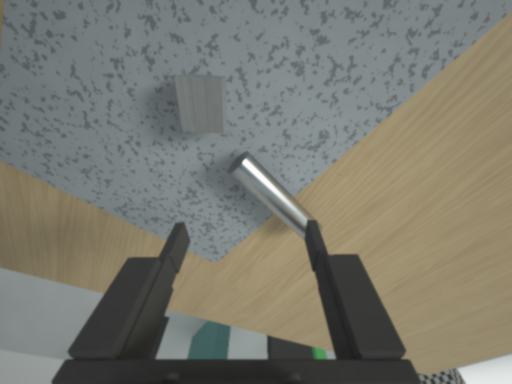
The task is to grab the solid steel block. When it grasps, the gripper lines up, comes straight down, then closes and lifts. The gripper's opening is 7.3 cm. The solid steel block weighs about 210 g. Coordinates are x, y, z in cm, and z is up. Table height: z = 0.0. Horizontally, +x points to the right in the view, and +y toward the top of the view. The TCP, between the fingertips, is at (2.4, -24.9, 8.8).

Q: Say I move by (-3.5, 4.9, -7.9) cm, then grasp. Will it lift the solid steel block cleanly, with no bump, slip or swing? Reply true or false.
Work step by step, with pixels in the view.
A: Open fingertips: (161, 117) and (251, 114)
Their height above the table: 0.8 cm
Way in: clear.
The fingers overlap it by 1.5 cm from their tips.
Width at the pads: 3.2 cm
Once gripped, the pads press on it head-on.
Weight: about 210 g
Center of mass: (204, 103), 1.1 cm horizontally from the middle of where it's gripped
The pads can hold that.
Answer: true

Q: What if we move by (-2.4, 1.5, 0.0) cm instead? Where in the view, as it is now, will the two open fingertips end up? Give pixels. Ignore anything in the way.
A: (142, 213) and (267, 210)

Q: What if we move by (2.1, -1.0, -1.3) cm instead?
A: (225, 228) and (329, 226)
